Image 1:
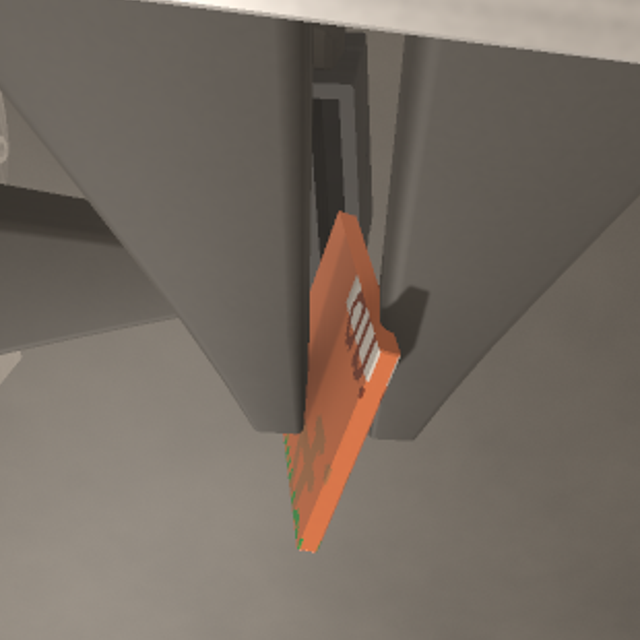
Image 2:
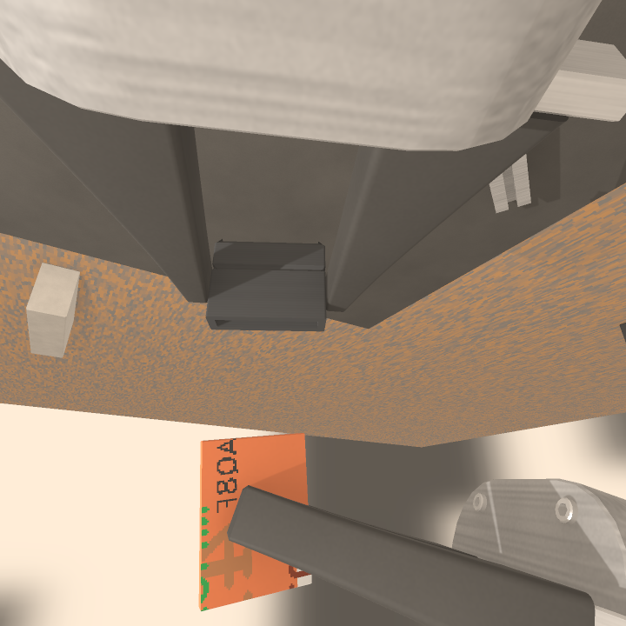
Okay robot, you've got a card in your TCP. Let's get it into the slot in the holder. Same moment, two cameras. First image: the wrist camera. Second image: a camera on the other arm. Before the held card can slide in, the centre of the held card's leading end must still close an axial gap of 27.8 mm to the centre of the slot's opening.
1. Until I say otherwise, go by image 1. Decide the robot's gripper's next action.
Tilt the card's rear end 11° to the left and 7° further from the camera, pivoting on its leading end. Turn it 22° anticlockwise, as seen from its rear end. Shift the card 1 mm to the left and 1 mm nearer to the camera. Then guide it straight in.
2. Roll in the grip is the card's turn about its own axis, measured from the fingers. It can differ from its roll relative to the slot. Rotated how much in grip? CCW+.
-16°
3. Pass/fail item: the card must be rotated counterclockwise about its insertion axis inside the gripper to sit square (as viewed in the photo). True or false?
True
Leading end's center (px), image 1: [314, 302]
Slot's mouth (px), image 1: [329, 190]
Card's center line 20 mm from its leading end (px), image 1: [332, 391]
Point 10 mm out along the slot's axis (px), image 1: [321, 223]
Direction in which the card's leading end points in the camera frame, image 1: [-0.23, -0.58, 0.78]
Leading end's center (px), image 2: [254, 436]
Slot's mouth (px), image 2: [267, 324]
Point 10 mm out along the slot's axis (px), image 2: [265, 361]
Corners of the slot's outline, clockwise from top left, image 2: [214, 319], [318, 321], [317, 328], [217, 326]
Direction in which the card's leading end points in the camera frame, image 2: [-0.06, -0.97, 0.24]
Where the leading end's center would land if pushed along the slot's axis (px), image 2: [261, 325]
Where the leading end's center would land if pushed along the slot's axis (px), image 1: [337, 200]
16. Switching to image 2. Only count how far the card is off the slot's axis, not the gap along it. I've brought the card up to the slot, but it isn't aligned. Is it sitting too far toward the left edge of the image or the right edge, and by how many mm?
The left edge, 1 mm
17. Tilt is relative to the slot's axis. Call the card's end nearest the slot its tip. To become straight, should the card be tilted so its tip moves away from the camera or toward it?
It should be tilted so its tip moves away from the camera.
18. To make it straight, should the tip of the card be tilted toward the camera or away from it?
The tip should be tilted 12° away from the camera.
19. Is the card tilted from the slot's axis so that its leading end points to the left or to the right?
Left
